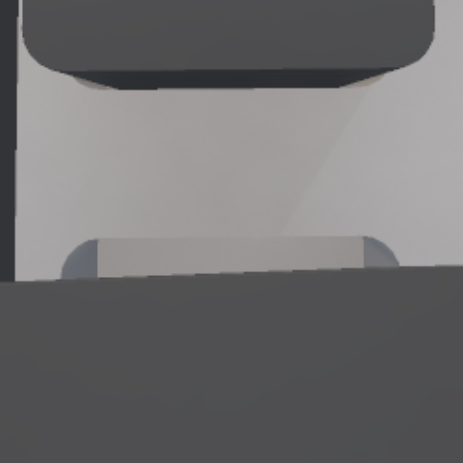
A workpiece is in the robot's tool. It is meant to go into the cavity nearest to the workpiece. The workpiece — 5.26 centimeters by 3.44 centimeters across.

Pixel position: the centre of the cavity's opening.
(231, 354)
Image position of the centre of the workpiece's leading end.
(232, 396)
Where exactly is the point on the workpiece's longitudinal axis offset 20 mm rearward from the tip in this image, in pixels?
(226, 415)
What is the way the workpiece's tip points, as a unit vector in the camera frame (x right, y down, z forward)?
[0.03, 0.25, 0.97]
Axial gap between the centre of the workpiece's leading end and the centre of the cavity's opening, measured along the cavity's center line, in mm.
Can't tell exactly from nearly end-on: about 3 to 20 mm. A side view would settle it.
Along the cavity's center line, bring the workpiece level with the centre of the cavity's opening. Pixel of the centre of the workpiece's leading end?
(231, 370)
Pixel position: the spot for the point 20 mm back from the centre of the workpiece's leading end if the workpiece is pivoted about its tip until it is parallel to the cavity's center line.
(232, 440)
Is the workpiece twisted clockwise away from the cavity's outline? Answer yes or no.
No
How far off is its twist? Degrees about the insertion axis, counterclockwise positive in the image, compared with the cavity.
+2
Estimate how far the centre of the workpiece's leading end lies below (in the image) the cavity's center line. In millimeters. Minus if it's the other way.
+2.5
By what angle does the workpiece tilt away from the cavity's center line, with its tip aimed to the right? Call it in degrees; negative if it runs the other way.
+2
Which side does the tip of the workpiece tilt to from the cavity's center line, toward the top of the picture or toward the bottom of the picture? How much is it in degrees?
8 deg down
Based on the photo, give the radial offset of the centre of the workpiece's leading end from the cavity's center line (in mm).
2.5
